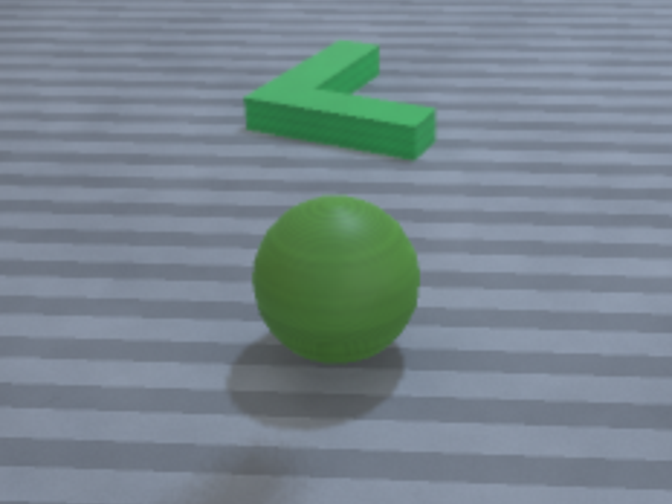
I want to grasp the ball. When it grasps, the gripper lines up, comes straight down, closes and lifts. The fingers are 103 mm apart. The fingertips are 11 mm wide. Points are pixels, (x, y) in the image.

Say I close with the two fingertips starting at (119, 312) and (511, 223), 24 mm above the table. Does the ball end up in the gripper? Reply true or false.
true
